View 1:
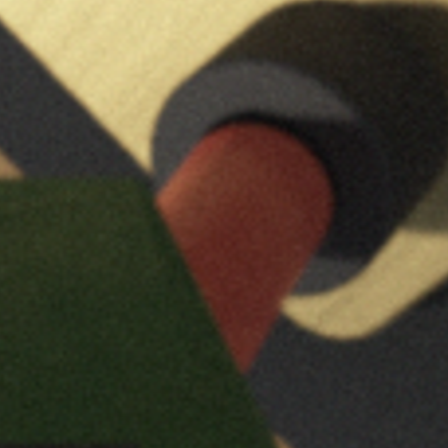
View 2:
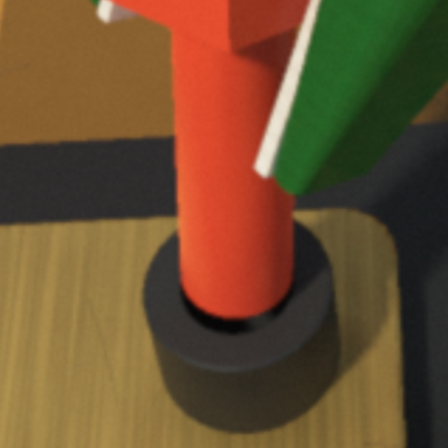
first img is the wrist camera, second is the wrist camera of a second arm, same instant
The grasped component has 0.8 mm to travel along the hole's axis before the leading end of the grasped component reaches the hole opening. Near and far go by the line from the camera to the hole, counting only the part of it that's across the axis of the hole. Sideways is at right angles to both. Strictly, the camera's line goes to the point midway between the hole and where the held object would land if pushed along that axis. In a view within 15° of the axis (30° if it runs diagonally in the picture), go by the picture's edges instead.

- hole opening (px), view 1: (265, 184)
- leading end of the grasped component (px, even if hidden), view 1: (262, 187)
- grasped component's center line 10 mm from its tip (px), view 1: (227, 240)
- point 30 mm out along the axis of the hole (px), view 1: (103, 350)
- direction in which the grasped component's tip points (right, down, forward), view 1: [0.33, -0.53, 0.78]
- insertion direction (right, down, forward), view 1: [0.45, -0.51, 0.74]
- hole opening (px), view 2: (237, 284)
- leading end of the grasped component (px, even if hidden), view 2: (236, 280)
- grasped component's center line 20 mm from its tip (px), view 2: (235, 173)
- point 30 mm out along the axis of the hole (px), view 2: (209, 136)
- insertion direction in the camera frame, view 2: [0.06, 0.70, 0.72]
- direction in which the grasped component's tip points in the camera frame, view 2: [-0.04, 0.75, 0.66]
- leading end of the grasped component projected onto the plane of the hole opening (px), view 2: (237, 284)
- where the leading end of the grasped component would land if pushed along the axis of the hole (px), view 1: (265, 183)
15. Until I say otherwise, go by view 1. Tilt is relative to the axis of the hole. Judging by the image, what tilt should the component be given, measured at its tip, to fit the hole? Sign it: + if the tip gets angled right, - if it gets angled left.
6°
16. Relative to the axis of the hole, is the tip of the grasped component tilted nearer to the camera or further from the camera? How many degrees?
4° further
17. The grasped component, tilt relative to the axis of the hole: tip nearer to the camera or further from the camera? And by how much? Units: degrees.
4° further
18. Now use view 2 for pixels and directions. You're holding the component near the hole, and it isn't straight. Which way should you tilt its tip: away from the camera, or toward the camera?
away
